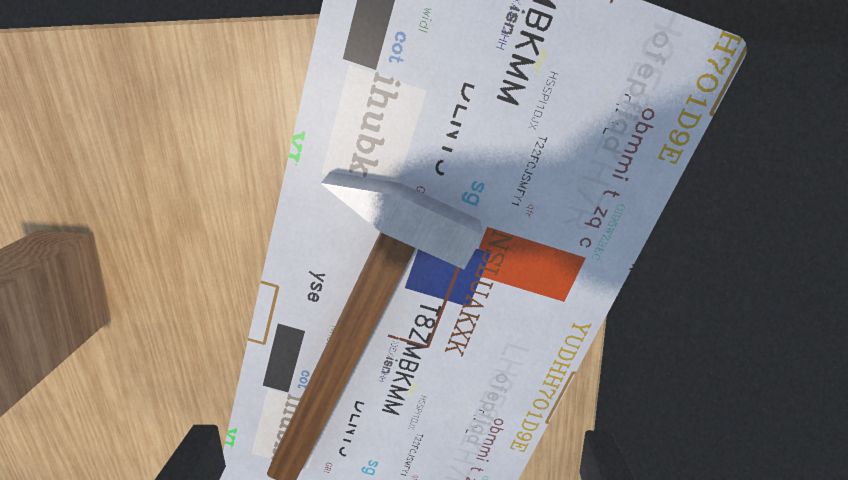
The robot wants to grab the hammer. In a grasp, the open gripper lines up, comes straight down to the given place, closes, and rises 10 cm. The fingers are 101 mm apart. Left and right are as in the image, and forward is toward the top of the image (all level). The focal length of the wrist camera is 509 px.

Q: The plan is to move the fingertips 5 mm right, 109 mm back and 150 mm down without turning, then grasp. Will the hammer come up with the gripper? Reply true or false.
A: false
